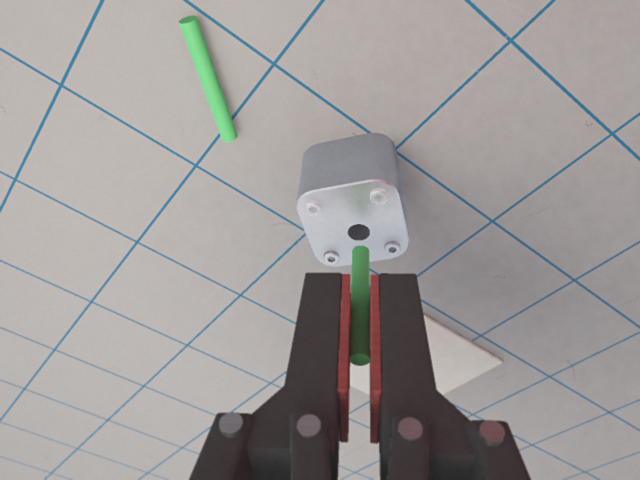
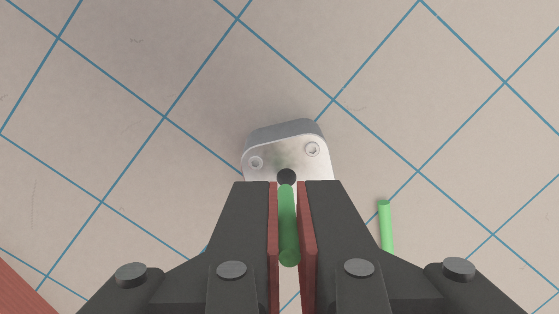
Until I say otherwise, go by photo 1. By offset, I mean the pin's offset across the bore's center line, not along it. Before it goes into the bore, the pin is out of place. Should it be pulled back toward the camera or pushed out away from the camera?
Pushed out
